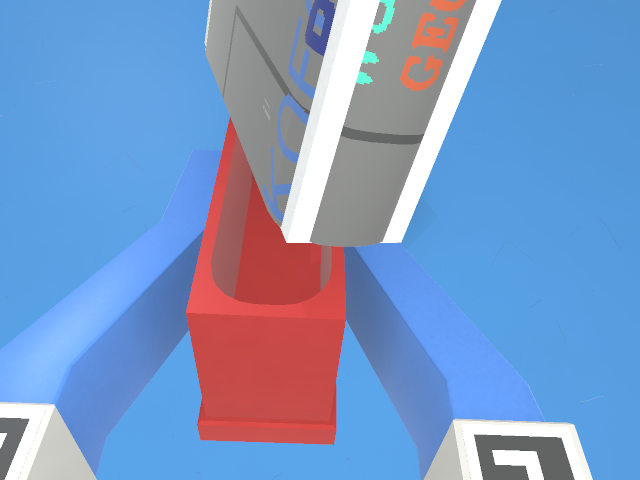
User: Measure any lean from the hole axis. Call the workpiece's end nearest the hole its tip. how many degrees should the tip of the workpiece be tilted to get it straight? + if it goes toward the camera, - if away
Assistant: -9.5°
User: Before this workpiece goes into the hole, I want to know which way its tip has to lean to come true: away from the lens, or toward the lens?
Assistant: Away from the lens
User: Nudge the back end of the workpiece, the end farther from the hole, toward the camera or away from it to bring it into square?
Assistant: Toward the camera
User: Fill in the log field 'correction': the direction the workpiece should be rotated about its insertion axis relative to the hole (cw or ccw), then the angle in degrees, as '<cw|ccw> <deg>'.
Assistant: cw 17.3
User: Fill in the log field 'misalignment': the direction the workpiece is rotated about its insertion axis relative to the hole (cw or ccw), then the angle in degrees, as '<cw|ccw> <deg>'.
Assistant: ccw 17.3
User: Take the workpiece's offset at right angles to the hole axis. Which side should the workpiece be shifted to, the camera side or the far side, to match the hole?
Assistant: The far side, 3.9 mm.
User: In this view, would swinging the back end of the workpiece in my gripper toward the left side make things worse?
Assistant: No
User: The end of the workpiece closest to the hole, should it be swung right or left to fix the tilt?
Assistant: It should be swung right.
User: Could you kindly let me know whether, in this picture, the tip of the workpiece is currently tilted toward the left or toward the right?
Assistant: The tip is tilted toward the left.
